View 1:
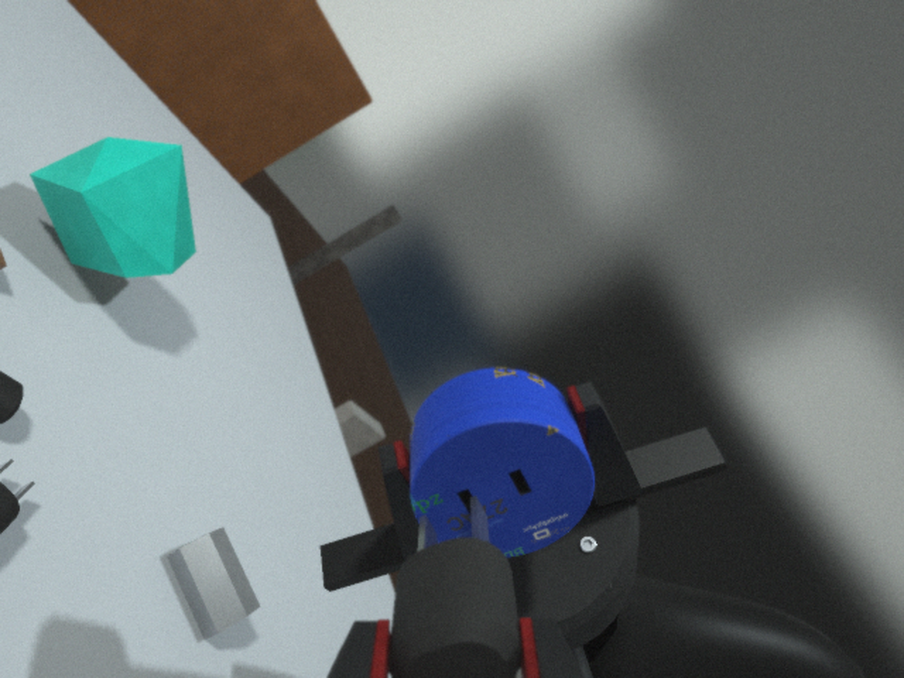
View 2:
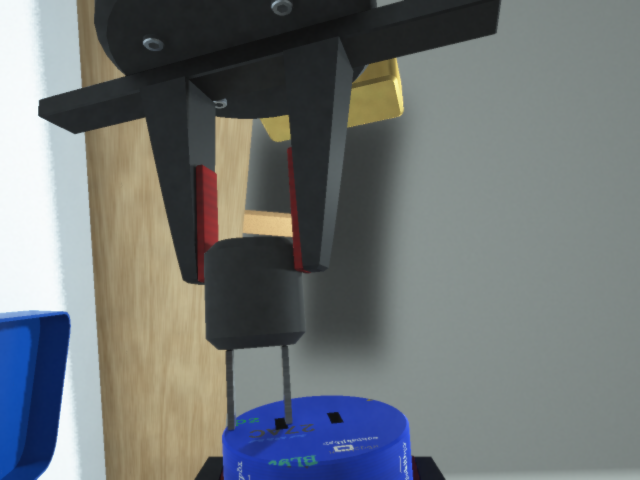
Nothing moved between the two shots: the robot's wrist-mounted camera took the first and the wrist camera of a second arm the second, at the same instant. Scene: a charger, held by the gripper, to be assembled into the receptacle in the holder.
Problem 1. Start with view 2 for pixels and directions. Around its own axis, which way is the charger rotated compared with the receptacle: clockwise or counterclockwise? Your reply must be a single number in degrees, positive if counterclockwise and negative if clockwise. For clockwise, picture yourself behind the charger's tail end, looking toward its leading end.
0
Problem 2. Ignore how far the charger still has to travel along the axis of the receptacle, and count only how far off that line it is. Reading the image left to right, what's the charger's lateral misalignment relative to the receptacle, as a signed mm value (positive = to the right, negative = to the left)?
-11 mm
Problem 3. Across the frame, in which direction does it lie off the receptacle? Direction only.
left
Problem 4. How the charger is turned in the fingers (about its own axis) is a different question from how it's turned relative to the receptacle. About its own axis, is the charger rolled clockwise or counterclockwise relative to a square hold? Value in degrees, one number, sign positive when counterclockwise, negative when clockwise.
24
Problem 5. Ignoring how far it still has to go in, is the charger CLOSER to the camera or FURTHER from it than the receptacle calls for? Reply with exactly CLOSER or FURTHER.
CLOSER
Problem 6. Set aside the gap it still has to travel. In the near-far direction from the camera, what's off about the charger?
It's too near the camera.
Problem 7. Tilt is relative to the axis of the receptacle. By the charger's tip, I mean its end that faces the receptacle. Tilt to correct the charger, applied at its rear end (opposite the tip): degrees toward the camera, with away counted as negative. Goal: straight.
8°
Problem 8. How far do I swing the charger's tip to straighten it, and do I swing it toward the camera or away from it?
8°, away from the camera
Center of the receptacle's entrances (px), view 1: [494, 492]
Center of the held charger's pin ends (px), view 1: [453, 515]
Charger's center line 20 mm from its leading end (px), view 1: [454, 578]
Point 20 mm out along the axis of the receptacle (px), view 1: [506, 562]
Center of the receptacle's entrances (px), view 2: [308, 420]
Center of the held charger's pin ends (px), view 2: [260, 425]
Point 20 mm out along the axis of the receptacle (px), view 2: [303, 334]
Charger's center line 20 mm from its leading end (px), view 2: [256, 335]
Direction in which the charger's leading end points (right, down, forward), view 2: [0.07, 0.98, -0.20]
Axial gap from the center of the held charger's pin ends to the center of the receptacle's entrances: 1 mm
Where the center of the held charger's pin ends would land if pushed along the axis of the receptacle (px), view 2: [260, 428]
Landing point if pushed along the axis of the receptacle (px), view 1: [453, 513]
